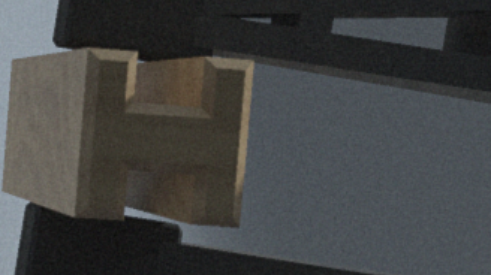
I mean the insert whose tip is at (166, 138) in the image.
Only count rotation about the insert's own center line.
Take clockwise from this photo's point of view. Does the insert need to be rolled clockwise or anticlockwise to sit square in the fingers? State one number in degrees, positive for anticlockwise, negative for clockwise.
-5
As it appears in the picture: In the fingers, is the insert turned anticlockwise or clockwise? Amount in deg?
Anticlockwise, 5 degrees
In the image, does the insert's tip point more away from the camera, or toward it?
Toward
